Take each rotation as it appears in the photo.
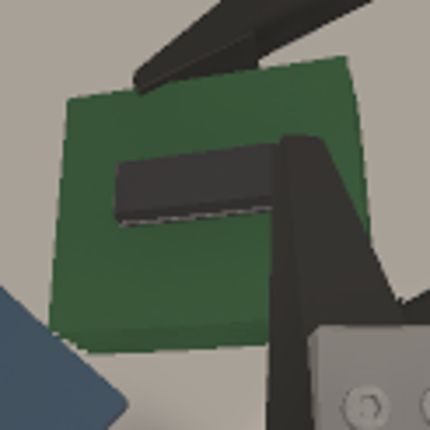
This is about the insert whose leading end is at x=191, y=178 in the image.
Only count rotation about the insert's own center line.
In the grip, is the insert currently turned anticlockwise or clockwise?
clockwise
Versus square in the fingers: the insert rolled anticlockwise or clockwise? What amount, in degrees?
23° clockwise
